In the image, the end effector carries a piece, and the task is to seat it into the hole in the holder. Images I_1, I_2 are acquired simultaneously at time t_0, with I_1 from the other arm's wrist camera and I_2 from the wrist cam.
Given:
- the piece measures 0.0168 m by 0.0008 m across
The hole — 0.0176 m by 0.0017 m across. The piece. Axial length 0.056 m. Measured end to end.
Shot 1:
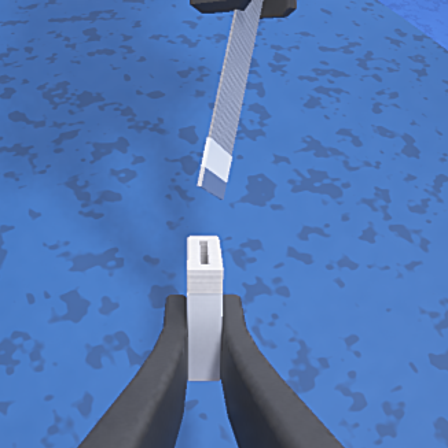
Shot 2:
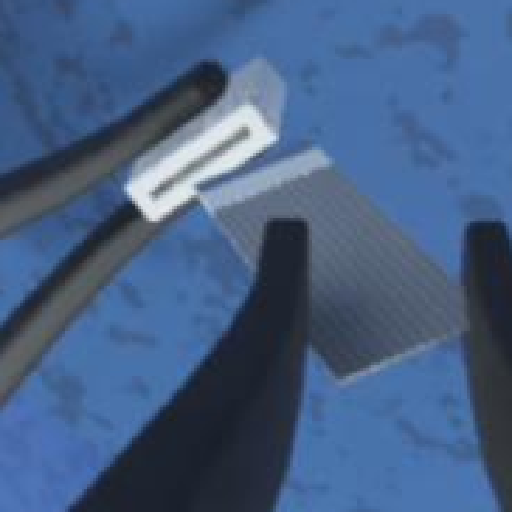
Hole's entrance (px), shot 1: (204, 250)
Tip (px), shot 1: (211, 193)
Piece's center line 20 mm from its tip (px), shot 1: (229, 103)
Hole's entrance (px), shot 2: (199, 163)
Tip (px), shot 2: (250, 163)
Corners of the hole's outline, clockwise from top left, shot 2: (147, 192), (245, 125), (252, 134), (154, 201)
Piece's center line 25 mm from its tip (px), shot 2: (312, 232)
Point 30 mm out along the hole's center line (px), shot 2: (170, 252)
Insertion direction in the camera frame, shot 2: [0.01, -0.45, 0.89]
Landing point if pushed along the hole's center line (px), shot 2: (256, 138)
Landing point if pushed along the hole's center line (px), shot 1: (210, 238)

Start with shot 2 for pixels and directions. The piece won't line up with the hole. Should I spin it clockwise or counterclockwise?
Spin it 19.9° counterclockwise.

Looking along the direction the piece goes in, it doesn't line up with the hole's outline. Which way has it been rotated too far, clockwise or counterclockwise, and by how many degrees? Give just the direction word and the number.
clockwise 19.9

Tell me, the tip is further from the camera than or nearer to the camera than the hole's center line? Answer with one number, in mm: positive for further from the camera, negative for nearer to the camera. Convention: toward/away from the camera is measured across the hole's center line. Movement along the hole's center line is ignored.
-6.1

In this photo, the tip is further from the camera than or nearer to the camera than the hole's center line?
Nearer

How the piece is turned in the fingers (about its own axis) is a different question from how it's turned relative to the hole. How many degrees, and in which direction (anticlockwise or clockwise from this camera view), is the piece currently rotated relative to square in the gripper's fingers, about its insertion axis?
15.7°, anticlockwise

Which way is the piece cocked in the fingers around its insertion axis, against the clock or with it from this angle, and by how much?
Against the clock, 15.7°

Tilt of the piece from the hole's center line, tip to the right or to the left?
Left

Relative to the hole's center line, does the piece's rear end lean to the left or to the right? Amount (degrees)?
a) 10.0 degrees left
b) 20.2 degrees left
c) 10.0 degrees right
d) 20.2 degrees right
d

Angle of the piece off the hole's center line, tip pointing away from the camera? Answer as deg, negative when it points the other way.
7.3

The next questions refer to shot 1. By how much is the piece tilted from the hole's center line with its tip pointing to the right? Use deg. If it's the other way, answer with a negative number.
-10.9

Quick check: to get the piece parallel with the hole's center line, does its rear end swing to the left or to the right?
Left
